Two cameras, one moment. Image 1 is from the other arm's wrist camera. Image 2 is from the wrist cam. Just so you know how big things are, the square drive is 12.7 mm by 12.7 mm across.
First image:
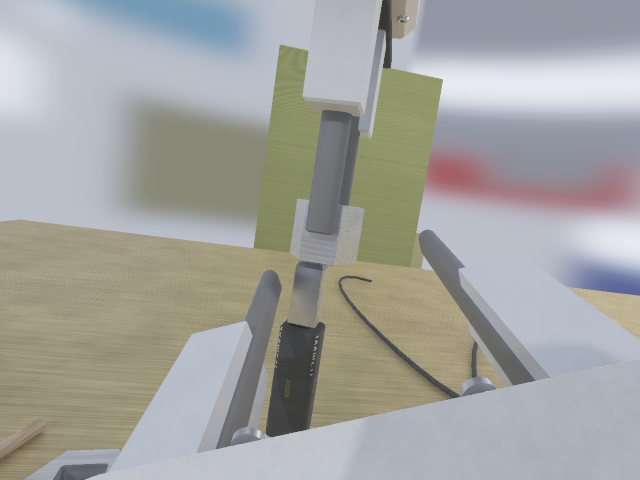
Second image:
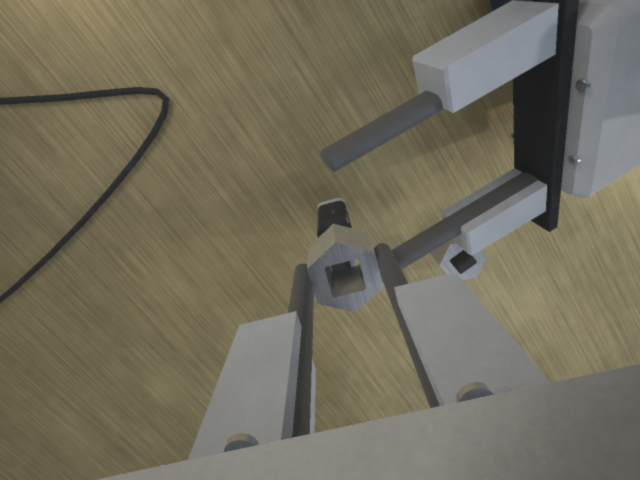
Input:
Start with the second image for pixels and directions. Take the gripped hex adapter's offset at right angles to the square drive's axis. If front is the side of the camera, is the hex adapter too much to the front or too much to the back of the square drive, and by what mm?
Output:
Too much to the front, 4 mm.

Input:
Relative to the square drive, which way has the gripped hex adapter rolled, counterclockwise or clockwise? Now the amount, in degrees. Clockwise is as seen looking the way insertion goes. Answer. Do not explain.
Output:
0°

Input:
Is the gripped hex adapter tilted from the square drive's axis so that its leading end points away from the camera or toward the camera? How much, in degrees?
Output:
0°
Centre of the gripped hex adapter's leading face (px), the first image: (322, 258)
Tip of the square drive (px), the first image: (312, 261)
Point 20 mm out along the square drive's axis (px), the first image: (319, 217)
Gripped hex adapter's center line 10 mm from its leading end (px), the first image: (325, 236)
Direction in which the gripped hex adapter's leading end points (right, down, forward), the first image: [-0.15, 0.98, 0.11]
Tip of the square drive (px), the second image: (340, 262)
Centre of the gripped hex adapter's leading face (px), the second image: (341, 255)
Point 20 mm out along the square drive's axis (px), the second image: (342, 282)
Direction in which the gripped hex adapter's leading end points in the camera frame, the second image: [0.00, -0.32, 0.95]
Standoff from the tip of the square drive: 2 mm
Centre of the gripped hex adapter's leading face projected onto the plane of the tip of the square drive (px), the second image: (341, 253)
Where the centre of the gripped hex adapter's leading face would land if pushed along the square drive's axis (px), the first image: (321, 264)
